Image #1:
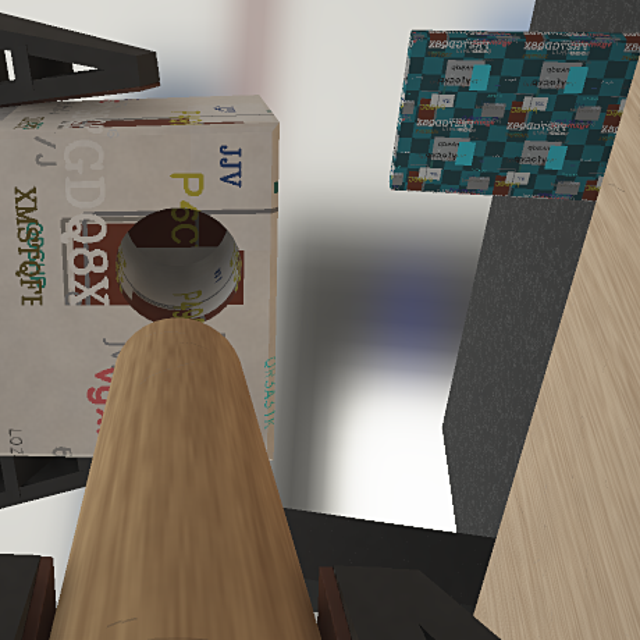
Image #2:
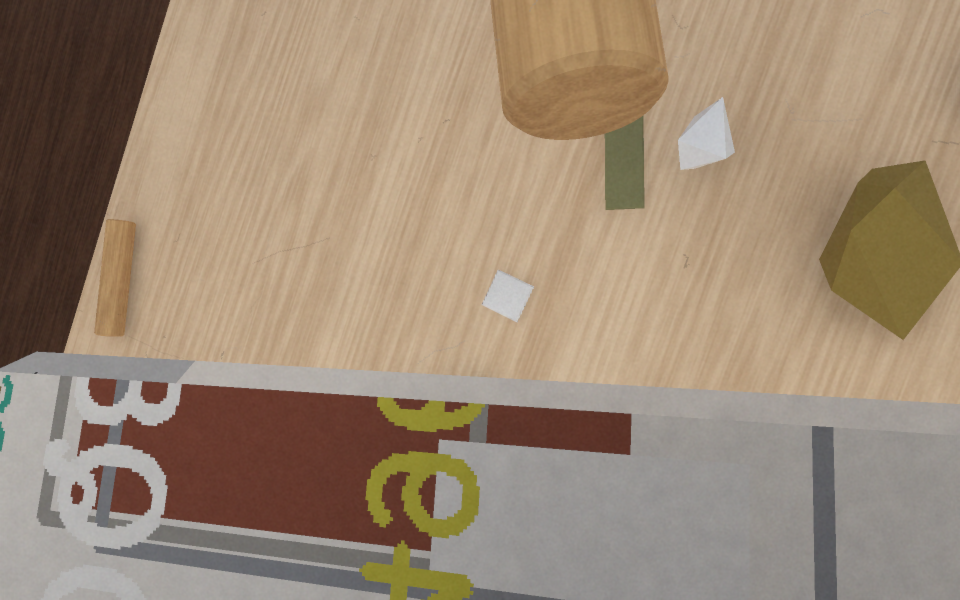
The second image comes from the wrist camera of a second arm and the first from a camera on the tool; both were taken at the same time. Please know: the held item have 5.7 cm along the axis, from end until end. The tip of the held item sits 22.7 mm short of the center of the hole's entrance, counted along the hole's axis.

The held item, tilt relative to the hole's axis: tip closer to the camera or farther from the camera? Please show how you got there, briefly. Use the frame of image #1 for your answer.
If it were straight, the held item would be seen about 26° from end-on
It's seen about 16° from end-on
Its back end leans 26 - 16 = 10° closer to the camera, so its tip points farther from the camera
Answer: farther

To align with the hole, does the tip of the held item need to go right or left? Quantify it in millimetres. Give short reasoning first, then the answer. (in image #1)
Tip at (177, 379), hole at (177, 268)
Gap along the axis ≈ 22.7 mm
Pushed straight in, it lands at (176, 300)
Its miss has a component of 1.9 px left
Scale that way ≈ 8.07 px/mm
Offset = 1.9 / 8.07 = 0.2 mm
Answer: right, 0.2 mm

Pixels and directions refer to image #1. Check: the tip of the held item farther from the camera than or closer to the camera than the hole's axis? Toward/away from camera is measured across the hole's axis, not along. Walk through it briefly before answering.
Image #1: tip at (177, 379), hole at (177, 268)
Image #2: tip at (584, 106), hole at (516, 392)
Let g be the gap along the axis, d the offset away from image #1's camera, and s the offset to the right in image #1
s ≈ -0.2 mm
In image #1 it looks 11.2 mm out along the axis: 0.32 g + 0.95 d = 11.2
In image #2 it looks 22.7 mm out along the axis: 1.0 g - 0.02 s = 22.7
Solving: g = 22.7 mm, d = 4.1 mm
Answer: farther

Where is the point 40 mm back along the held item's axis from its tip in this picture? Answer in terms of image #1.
(182, 581)

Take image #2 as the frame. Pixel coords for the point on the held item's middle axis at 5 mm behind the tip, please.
(577, 49)

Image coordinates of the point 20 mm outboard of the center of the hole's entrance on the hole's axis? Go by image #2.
(530, 141)

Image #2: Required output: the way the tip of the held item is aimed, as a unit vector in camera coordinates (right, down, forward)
[0.09, 0.98, -0.19]

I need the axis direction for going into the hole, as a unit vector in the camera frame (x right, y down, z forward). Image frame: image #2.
[-0.07, 0.99, -0.16]

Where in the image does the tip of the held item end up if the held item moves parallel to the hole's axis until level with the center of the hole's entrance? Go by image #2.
(573, 396)
